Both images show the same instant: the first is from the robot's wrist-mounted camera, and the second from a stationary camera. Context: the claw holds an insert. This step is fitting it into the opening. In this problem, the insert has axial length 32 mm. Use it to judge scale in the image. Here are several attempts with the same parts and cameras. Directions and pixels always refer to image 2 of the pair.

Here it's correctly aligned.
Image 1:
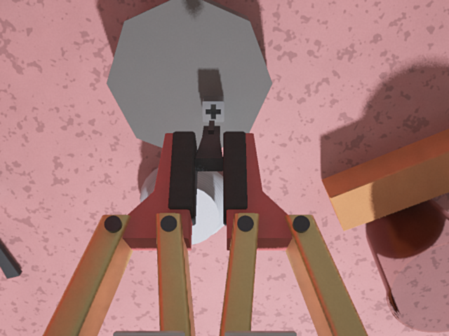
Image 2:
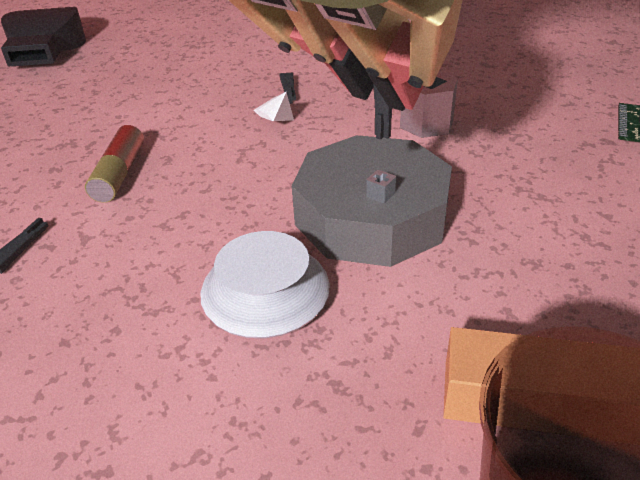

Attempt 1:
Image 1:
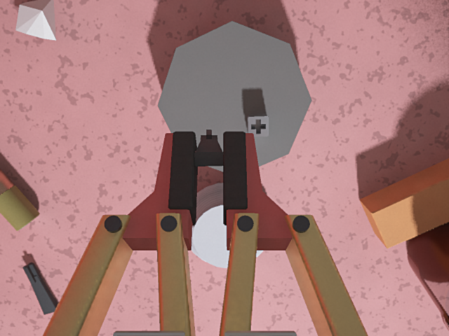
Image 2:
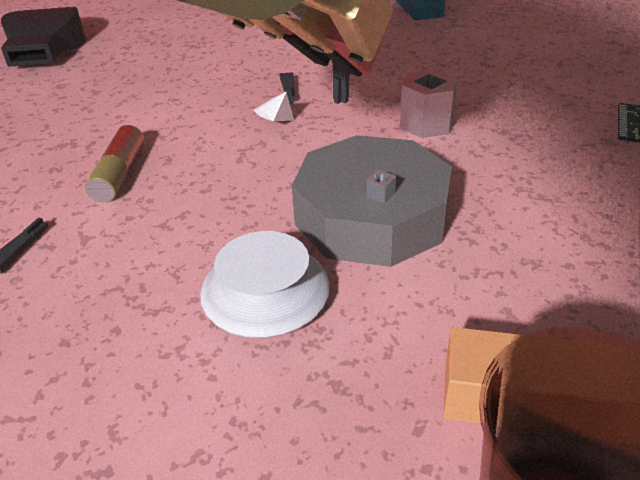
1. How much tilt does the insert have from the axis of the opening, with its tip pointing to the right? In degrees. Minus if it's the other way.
-2
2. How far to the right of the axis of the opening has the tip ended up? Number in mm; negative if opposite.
-16.3
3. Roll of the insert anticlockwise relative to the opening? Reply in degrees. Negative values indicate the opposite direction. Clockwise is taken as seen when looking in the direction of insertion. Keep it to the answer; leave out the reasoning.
-2
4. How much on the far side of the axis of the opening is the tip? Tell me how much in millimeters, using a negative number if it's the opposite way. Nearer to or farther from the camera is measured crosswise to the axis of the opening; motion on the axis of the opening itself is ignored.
+12.5
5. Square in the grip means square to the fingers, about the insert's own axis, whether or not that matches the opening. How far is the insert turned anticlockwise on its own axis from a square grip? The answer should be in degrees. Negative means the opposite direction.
0
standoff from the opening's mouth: 28.0 mm

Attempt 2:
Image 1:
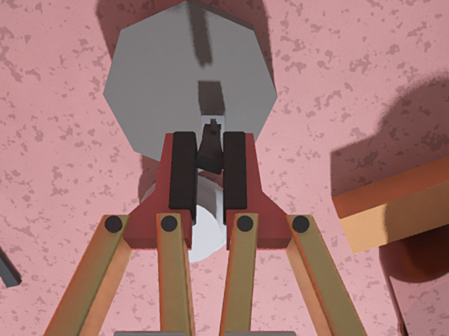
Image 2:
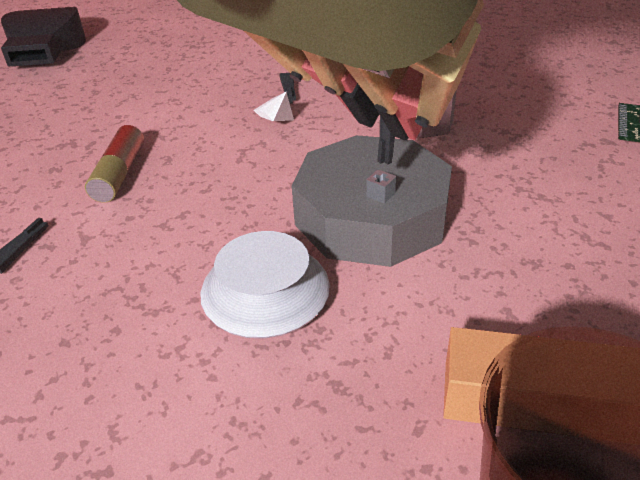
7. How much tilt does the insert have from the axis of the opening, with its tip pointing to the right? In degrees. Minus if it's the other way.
-3
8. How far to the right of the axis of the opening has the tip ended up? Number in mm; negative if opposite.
+1.2
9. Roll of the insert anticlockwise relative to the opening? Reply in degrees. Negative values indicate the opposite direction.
-20
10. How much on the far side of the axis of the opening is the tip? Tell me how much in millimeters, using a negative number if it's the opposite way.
+1.6
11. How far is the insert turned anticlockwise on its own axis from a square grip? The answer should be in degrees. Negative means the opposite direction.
-20
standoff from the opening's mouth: 7.3 mm
